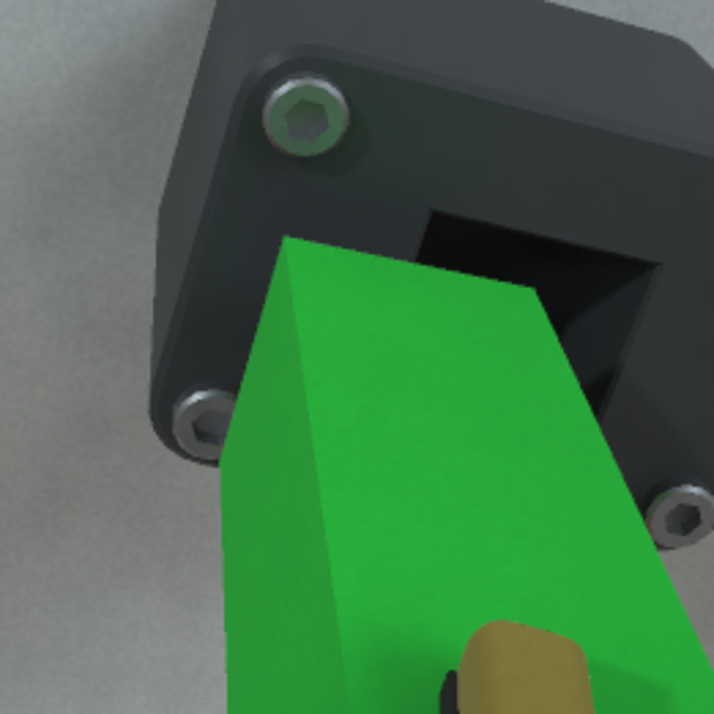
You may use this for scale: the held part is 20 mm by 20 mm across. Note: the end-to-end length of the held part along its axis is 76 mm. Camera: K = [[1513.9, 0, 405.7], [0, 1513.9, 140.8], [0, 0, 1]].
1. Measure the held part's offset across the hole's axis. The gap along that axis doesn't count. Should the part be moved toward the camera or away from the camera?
away from the camera
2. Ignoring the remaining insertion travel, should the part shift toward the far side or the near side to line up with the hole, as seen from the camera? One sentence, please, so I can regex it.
It should shift toward the far side.
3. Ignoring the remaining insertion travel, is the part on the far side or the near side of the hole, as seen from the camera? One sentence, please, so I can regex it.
It is on the near side.
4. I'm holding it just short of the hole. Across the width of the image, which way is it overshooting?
To the left.
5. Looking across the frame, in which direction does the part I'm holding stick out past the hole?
To the left.
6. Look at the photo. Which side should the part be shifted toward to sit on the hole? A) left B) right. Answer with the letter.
B
